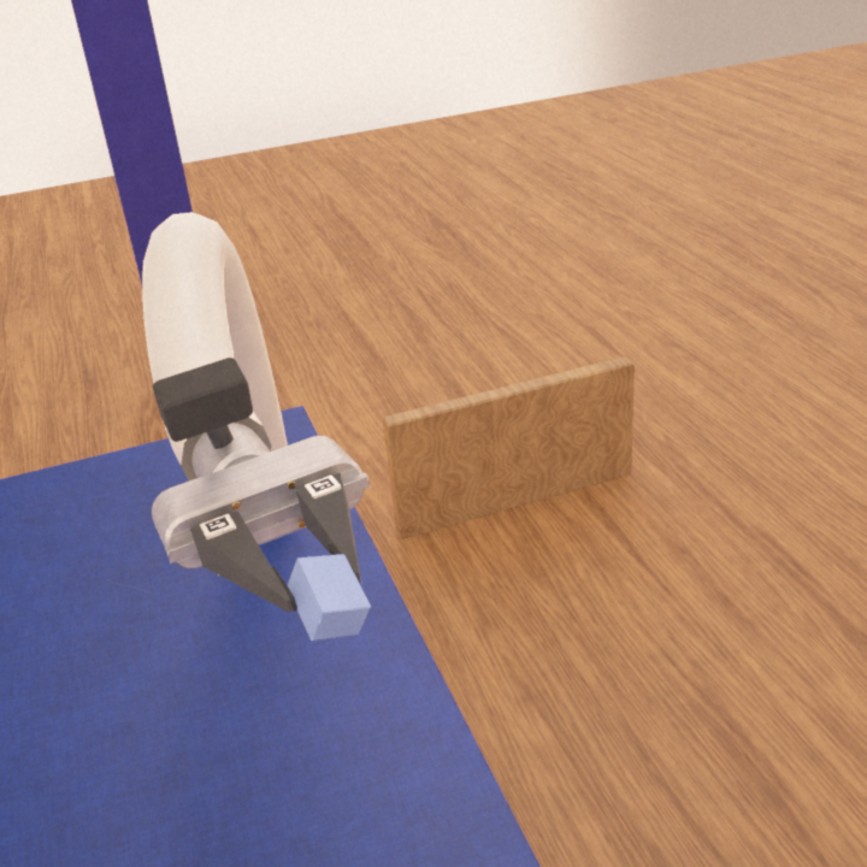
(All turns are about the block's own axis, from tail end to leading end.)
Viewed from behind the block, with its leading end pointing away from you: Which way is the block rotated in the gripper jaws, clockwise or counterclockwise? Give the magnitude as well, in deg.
23° counterclockwise
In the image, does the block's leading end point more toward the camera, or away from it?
Toward
